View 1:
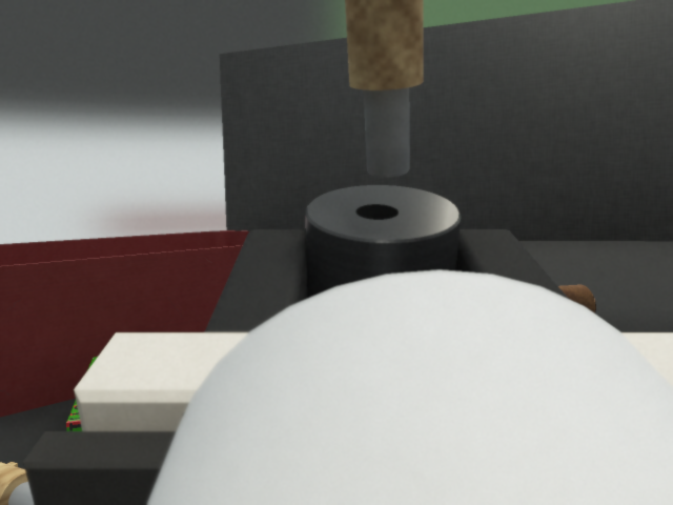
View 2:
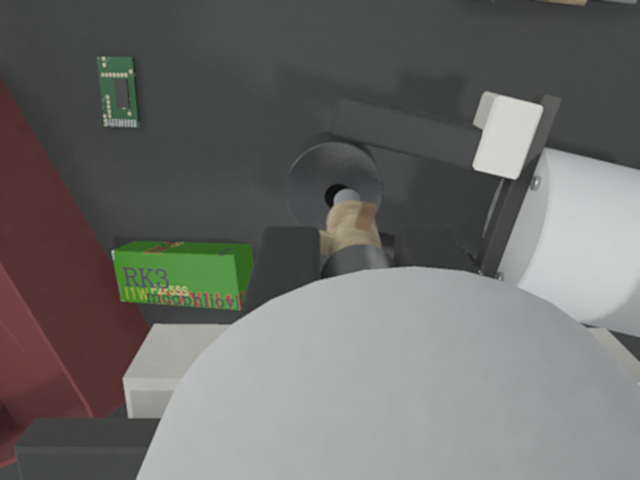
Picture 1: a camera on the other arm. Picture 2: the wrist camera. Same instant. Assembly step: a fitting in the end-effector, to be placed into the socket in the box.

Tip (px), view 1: (388, 170)
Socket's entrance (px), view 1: (377, 211)
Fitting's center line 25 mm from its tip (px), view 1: (384, 30)
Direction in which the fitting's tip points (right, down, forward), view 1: [0.06, 0.89, 0.44]
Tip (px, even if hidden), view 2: (347, 201)
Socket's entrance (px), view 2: (337, 196)
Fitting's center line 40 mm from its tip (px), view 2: (356, 261)
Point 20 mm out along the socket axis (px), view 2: (340, 216)
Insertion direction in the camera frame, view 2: [0.00, -0.35, 0.94]
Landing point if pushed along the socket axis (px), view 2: (345, 193)
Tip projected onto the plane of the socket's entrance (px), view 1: (386, 215)
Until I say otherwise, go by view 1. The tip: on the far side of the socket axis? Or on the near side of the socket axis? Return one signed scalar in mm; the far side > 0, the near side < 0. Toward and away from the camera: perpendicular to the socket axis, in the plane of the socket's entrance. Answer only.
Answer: -2.0
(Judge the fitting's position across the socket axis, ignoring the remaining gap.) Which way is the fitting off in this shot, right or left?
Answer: It's off to the right.
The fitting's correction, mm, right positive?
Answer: -1.9 mm
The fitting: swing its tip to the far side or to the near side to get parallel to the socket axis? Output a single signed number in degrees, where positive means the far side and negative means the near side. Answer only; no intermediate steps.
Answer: -1
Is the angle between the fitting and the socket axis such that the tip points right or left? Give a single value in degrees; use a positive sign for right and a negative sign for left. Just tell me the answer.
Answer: 4
